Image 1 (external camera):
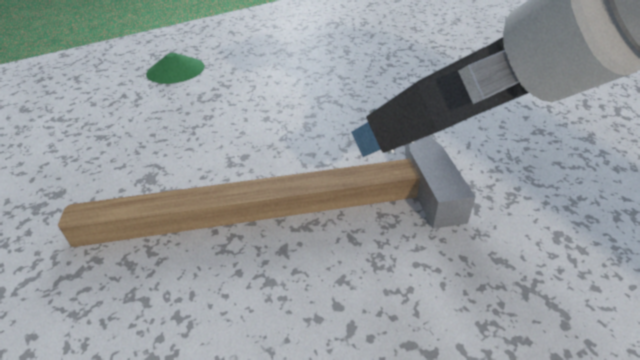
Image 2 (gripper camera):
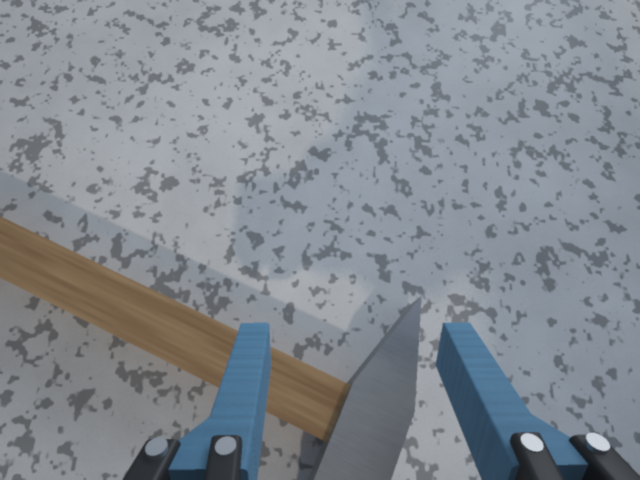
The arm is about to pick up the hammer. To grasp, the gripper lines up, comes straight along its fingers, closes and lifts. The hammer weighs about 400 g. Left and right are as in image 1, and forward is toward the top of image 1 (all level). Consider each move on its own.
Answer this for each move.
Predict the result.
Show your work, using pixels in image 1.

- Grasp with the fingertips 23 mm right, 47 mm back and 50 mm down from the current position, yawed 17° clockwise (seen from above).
Open fingertips: [398, 232] and [473, 212]
Their height above the table: -10 mm
Way in: a finger hits the table at [402, 251].
Answer: A finger hits the table on the way in.

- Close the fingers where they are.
Open fingertips: [367, 139] and [429, 111]
Their height above the table: 40 mm
Way in: clear.
Between the pads: nothing. They close 13 mm to the side of it.
Answer: The fingers miss it, and close on air.
